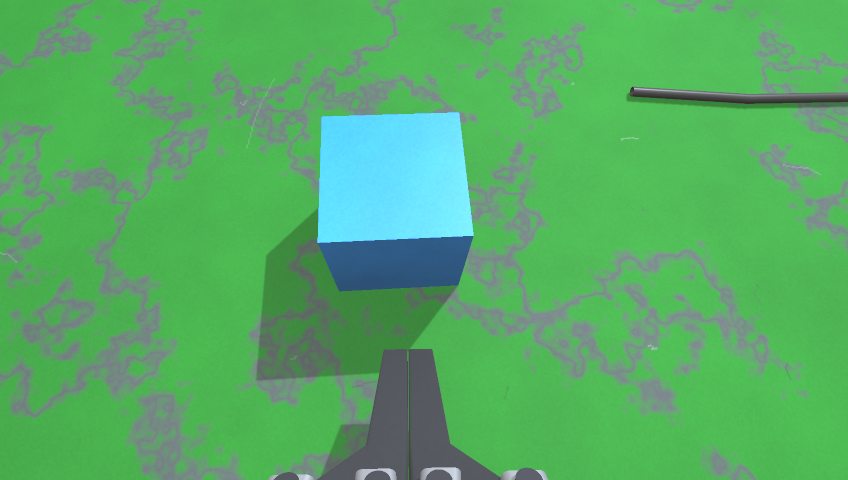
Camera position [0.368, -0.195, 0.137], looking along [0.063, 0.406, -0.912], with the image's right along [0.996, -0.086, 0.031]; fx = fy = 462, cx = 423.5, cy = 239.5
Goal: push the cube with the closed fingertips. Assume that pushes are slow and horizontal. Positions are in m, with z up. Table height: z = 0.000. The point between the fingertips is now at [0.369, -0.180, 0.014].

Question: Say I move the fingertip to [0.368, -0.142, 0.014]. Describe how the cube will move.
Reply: It slides along with almost no turn.

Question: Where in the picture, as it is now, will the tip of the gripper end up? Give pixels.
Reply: [397, 246]

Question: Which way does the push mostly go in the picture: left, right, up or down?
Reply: up
